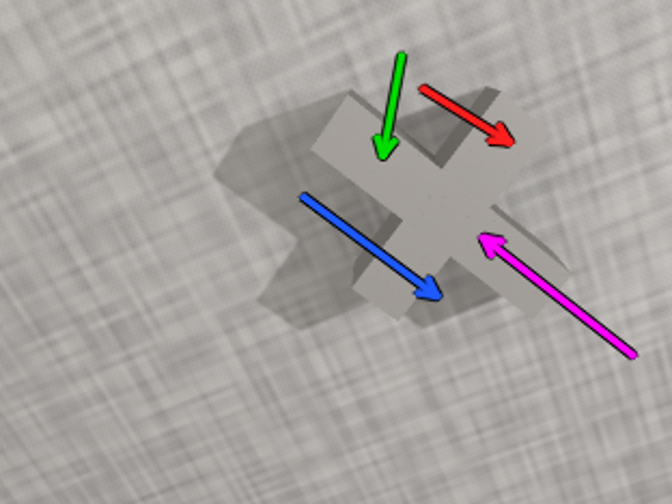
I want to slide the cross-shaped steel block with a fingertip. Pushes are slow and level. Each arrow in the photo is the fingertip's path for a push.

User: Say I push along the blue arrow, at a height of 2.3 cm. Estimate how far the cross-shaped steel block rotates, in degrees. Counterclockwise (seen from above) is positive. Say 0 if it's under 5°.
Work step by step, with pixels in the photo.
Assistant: The push goes from (303, 196) to (437, 296).
In the photo, it goes mostly right.
The center of mass is at (442, 204). Projected to the push's height, it's at (444, 209).
The push's line passes below the center of mass.
Pushing right, below the center of mass, turns it counterclockwise.
Answer: 43
